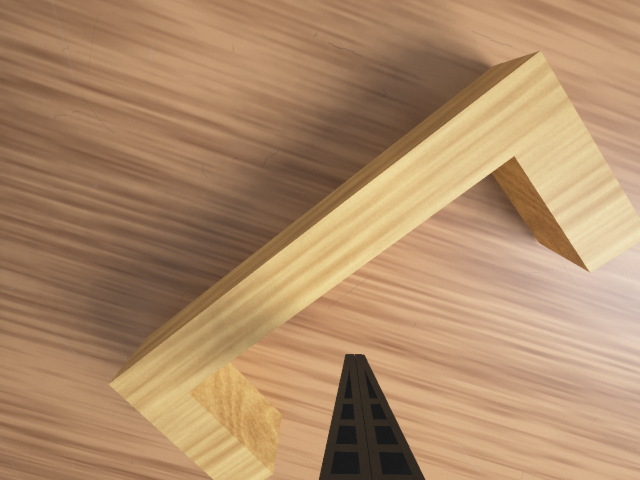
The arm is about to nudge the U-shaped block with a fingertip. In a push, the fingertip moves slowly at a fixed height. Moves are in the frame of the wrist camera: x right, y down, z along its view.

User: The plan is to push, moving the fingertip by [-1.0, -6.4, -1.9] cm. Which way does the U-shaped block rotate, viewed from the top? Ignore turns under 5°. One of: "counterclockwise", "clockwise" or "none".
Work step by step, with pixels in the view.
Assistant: The push goes from [354, 369] to [325, 174].
In the view, it goes mostly up.
The center of mass is at [337, 271]. Projected to the push's height, it's at [337, 283].
The push's line passes through the center of mass.
Pushing up, through the center of mass, slides it with almost no turn.
Answer: none
